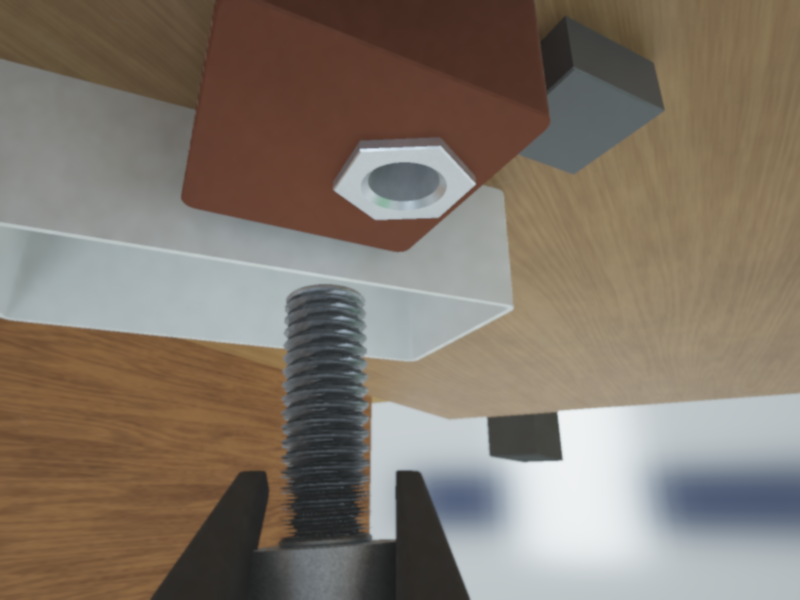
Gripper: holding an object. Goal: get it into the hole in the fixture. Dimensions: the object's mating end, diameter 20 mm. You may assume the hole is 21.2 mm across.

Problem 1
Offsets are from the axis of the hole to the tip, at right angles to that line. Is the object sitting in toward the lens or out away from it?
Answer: in
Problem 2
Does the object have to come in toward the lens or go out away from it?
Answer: out
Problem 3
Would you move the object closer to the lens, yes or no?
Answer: No
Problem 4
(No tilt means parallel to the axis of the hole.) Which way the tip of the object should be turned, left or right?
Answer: It should be turned to the right.
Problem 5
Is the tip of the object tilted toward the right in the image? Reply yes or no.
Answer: no
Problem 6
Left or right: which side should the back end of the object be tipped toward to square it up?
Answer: Left
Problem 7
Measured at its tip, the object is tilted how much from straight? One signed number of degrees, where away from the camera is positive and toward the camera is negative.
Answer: +2°
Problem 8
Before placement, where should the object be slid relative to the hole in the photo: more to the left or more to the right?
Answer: It should be slid more to the right.
